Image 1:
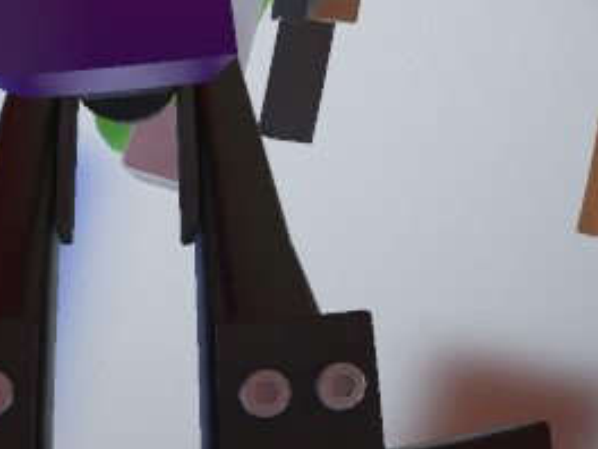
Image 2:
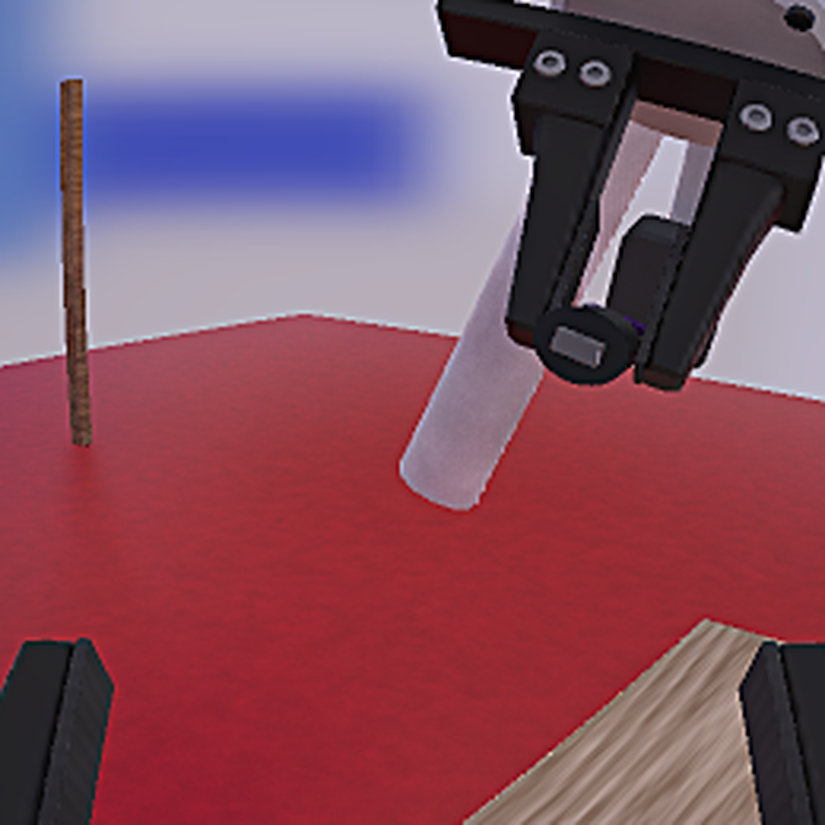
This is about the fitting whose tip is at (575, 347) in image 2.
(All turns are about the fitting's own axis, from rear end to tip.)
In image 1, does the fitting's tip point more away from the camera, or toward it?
away

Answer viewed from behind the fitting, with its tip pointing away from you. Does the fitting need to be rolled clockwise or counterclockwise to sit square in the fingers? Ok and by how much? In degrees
clockwise, 6°
